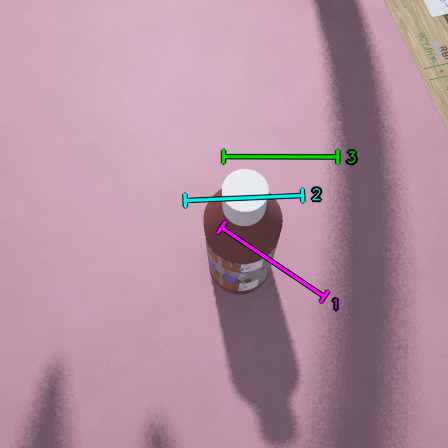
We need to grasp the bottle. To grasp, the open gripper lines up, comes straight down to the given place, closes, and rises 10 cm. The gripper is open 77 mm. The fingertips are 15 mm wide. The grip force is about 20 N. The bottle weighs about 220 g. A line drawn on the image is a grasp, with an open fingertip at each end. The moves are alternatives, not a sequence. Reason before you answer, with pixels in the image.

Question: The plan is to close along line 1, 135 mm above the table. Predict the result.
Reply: Open fingertips: (221, 227) and (324, 296)
Way in: a finger hits the bottle at (226, 203).
Answer: A finger hits the bottle on the way in.

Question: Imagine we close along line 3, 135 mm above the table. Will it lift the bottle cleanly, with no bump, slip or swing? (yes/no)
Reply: Open fingertips: (223, 156) and (337, 156)
Way in: clear.
Between the pads: nothing. They close 15 mm to the side of it.
Answer: no
